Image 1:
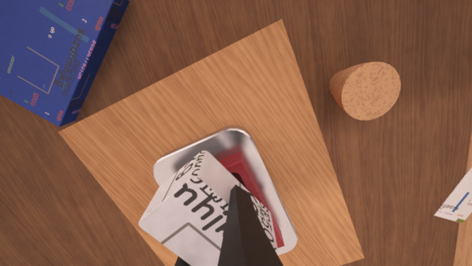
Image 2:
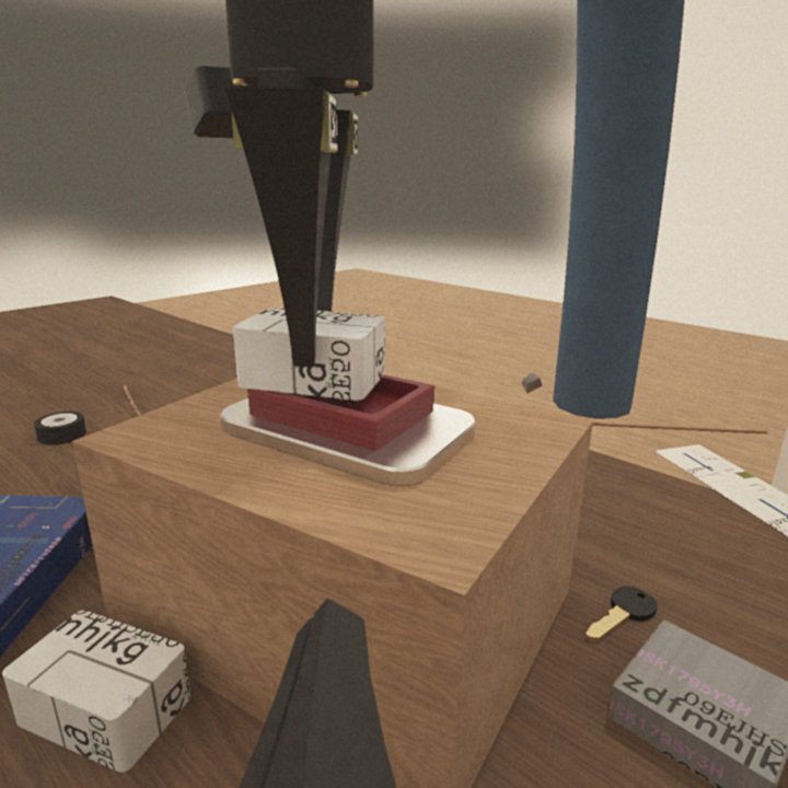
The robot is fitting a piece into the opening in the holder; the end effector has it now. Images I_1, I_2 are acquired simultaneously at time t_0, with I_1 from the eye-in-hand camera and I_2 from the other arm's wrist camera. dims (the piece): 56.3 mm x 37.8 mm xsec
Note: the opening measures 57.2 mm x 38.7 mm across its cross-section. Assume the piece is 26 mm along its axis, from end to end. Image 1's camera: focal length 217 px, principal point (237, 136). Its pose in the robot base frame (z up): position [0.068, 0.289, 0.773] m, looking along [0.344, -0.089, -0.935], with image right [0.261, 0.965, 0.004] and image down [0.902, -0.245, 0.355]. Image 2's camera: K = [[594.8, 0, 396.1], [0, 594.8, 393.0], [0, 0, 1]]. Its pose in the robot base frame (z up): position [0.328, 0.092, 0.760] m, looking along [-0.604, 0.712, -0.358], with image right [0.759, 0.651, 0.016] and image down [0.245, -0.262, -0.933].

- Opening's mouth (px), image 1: (228, 221)
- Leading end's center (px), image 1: (216, 202)
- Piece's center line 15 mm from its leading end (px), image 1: (213, 221)
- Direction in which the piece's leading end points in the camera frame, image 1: [0.00, -0.36, 0.93]
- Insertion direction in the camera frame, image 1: [0.00, -0.35, 0.93]
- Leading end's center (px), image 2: (313, 379)
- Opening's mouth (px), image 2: (342, 386)
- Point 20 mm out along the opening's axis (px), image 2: (341, 341)
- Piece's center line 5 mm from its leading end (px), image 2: (313, 368)
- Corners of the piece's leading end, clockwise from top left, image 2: (235, 387), (273, 360), (386, 371), (361, 401)
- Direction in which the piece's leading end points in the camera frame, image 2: [-0.01, 0.93, 0.37]
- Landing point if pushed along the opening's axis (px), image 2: (314, 379)
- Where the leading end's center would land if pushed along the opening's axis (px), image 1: (216, 201)
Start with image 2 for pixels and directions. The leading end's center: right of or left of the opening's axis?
Left
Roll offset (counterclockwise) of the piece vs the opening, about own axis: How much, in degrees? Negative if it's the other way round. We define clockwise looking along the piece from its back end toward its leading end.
17
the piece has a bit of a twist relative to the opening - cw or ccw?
ccw
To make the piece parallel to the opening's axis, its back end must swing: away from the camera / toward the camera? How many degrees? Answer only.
0°
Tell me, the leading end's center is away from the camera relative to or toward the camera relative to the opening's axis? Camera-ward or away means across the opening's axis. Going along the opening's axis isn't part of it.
Away
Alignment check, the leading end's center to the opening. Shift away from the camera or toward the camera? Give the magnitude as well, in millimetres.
Toward, 9.1 mm
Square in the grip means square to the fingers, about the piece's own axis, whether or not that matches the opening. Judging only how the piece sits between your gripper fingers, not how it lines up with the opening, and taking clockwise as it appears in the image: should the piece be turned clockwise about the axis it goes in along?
No
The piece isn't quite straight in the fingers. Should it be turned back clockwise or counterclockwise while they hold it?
It should be turned back counterclockwise, 12 degrees.
